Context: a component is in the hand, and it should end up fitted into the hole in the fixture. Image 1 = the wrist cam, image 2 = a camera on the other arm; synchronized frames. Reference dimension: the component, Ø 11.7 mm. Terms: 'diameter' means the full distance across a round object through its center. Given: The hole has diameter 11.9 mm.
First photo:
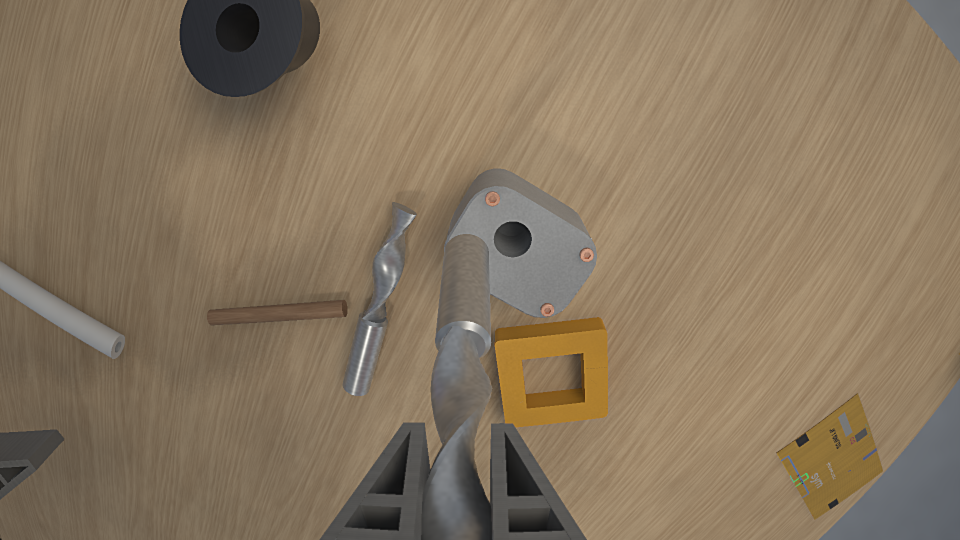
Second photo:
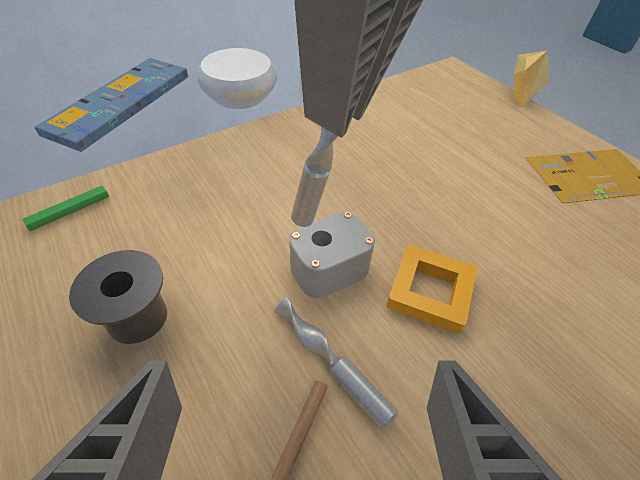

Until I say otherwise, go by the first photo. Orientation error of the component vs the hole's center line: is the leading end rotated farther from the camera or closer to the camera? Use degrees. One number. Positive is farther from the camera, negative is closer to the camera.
-11

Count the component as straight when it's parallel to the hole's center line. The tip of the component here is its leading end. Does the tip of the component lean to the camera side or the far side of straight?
It leans to the camera side, by 11°.

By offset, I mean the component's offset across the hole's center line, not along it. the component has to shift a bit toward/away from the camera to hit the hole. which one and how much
away, 5.1 mm

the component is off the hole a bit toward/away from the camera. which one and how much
toward, 5.1 mm

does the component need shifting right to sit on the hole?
yes

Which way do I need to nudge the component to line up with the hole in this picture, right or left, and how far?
Right, 13.1 mm

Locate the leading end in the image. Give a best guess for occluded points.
(466, 250)

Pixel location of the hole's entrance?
(512, 239)

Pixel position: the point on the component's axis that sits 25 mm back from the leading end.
(464, 309)

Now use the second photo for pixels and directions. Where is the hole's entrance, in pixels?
(321, 238)

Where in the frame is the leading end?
(301, 219)

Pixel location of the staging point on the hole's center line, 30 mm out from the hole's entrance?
(324, 200)

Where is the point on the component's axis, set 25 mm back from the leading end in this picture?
(312, 185)

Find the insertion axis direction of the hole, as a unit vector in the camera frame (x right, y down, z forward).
[-0.04, 0.65, 0.76]

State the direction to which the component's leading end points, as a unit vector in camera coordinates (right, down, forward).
[-0.22, 0.57, 0.79]

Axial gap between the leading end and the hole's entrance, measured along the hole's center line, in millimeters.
24.7 mm

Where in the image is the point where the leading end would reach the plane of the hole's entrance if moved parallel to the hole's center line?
(301, 249)

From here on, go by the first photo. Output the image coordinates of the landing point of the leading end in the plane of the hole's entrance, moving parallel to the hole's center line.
(470, 222)

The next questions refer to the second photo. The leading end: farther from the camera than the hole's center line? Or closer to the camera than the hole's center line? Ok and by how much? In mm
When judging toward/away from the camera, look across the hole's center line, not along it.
8.8 mm closer

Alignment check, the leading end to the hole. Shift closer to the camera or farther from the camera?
Farther
